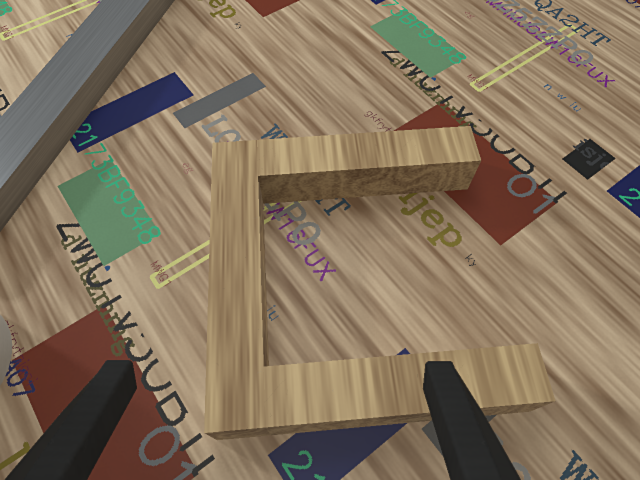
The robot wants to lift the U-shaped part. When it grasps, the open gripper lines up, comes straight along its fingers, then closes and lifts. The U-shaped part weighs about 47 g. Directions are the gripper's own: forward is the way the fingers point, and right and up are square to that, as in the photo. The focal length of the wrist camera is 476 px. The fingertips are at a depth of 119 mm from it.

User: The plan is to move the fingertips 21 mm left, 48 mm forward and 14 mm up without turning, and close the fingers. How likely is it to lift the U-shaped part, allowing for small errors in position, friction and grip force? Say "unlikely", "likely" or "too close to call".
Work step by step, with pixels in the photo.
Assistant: Open fingertips: (120, 249) and (336, 249)
Their height above the table: 14 mm
Way in: clear.
The fingers overlap it by 10 mm from their tips.
Width at the pads: 16 mm
Once gripped, the pads press on it head-on.
Weight: about 47 g
Center of mass: (327, 268)
The pads can hold that.
Answer: likely
